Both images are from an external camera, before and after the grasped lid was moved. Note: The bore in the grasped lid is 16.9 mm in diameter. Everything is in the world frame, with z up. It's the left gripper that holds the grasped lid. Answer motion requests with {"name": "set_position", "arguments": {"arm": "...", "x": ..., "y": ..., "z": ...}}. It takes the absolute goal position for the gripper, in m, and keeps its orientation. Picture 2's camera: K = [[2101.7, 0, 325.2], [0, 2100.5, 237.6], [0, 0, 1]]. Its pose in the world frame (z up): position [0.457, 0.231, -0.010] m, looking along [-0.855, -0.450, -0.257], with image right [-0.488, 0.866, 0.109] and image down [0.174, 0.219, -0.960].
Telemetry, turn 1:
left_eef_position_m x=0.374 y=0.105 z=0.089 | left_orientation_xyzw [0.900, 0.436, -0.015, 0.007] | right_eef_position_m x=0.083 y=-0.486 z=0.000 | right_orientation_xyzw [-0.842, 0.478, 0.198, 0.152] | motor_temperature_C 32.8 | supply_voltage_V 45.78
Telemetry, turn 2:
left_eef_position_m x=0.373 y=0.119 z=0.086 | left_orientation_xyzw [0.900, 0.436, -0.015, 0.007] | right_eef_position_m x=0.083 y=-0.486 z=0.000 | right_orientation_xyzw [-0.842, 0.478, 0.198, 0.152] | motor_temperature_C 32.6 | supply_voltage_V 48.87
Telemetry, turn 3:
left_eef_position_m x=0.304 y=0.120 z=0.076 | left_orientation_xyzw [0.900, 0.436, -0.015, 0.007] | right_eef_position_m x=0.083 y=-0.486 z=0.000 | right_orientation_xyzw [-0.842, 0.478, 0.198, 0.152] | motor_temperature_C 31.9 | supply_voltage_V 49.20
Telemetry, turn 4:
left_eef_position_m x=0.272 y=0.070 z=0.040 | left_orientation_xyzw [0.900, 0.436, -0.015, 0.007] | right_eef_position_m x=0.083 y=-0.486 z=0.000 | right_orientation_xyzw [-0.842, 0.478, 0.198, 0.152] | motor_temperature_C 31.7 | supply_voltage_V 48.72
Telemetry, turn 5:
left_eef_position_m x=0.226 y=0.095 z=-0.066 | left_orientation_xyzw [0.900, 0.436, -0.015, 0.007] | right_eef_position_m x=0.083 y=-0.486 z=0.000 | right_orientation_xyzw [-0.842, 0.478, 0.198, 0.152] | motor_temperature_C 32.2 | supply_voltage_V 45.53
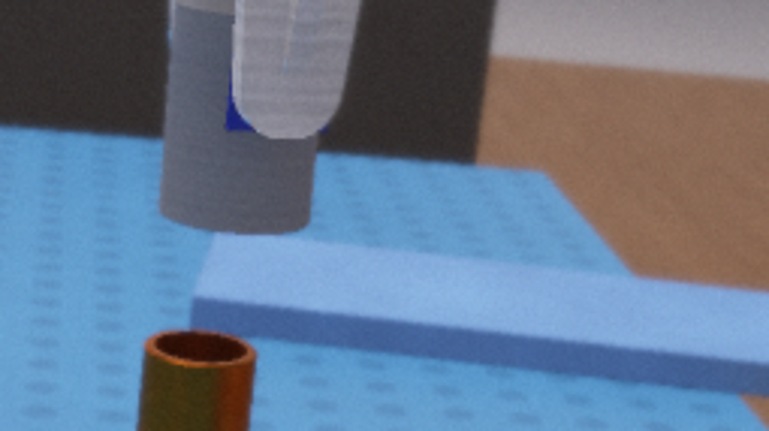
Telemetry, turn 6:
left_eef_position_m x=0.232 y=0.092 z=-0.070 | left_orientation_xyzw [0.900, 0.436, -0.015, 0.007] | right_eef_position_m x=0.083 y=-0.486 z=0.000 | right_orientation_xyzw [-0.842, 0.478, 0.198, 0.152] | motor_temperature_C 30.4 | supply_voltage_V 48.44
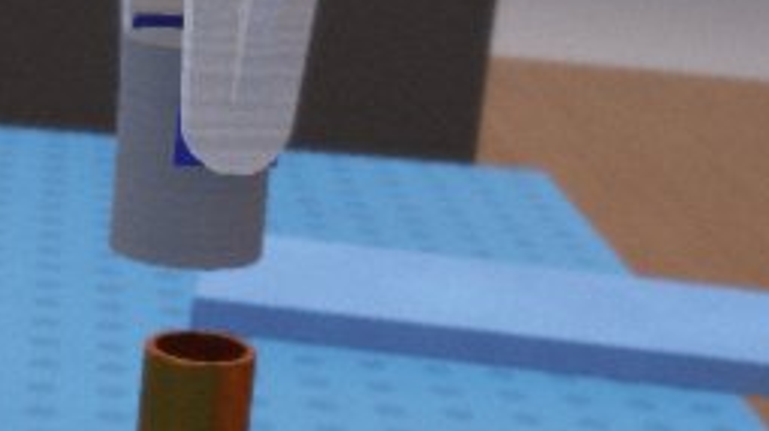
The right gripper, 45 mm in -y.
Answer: {"name": "set_position", "arguments": {"arm": "right", "x": 0.083, "y": -0.531, "z": 0.000}}
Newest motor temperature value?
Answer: 30.4 C
